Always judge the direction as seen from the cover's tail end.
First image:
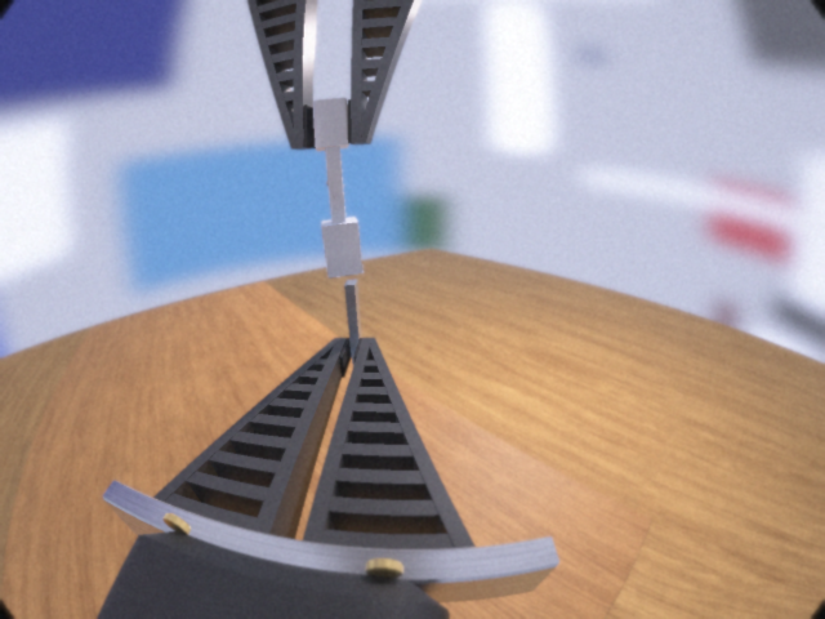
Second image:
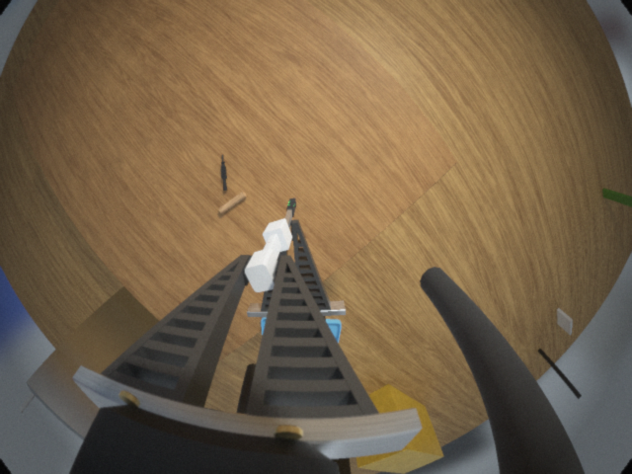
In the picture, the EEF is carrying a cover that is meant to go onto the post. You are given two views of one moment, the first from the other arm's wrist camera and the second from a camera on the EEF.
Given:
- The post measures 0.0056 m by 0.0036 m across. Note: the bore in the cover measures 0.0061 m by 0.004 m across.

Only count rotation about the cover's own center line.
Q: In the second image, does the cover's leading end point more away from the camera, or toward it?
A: away
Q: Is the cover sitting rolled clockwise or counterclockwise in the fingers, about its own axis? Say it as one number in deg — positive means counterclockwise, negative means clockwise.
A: 18
